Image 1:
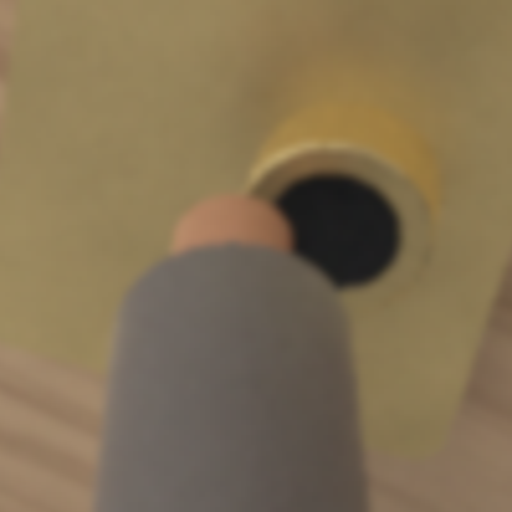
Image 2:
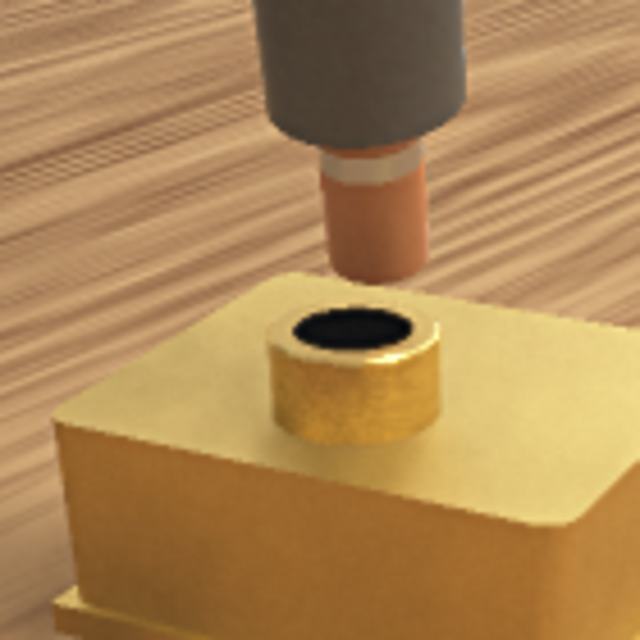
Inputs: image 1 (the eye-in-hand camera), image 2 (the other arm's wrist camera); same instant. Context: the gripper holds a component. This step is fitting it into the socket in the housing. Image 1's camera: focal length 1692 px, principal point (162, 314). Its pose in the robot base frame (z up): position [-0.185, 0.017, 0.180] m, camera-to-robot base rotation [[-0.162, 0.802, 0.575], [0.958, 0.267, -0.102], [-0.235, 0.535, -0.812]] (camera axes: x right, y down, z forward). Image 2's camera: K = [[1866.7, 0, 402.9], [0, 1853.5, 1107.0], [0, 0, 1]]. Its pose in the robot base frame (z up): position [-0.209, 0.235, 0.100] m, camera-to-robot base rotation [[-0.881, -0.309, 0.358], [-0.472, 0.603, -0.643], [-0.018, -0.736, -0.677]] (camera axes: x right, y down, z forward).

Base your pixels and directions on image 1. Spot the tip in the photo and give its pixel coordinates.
(232, 243)

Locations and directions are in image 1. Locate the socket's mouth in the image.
(334, 232)

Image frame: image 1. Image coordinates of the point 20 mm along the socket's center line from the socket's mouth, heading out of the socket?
(306, 323)

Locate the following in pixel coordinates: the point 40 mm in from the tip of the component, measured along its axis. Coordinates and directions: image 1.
(231, 452)

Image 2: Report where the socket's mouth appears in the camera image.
(353, 328)

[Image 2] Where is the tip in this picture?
(379, 258)

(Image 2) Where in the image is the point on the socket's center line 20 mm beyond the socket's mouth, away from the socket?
(347, 169)

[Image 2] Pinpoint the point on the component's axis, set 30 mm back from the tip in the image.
(360, 27)

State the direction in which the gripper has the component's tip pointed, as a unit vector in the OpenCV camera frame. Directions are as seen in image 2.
[0.07, 0.59, 0.80]

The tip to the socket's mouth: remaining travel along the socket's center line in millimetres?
6 mm

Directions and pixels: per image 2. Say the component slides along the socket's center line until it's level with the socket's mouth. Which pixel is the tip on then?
(380, 300)

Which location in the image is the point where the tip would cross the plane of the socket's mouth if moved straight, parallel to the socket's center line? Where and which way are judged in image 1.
(241, 220)

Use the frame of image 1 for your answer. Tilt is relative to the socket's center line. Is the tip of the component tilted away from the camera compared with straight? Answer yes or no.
yes

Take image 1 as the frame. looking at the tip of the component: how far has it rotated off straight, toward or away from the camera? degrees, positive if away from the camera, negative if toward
+3°

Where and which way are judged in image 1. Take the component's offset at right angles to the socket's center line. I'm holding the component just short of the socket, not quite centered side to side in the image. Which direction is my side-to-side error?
Leftward.

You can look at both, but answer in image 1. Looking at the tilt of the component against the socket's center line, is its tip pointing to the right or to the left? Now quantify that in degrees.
Left, 11°

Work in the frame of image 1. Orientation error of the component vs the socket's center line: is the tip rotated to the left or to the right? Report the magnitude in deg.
Left, 11°
